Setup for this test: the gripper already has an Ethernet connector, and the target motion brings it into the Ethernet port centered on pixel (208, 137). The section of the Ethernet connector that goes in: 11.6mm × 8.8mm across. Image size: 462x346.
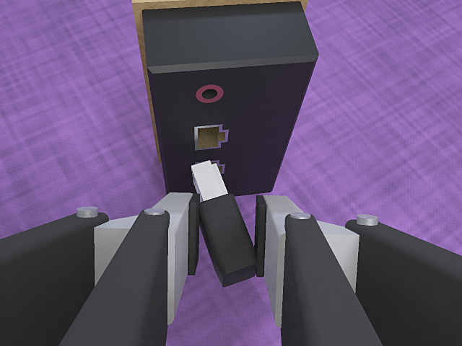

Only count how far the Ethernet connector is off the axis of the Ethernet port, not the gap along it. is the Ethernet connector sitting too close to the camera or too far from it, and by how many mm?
too far from the camera, 12 mm
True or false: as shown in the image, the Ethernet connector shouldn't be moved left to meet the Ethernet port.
True
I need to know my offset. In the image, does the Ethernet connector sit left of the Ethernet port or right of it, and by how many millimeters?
Left of it, 4 mm
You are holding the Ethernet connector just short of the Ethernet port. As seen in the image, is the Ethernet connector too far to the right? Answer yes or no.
No
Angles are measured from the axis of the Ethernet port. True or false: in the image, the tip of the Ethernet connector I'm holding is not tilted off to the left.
False
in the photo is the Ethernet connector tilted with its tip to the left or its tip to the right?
left
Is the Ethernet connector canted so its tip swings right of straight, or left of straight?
Left
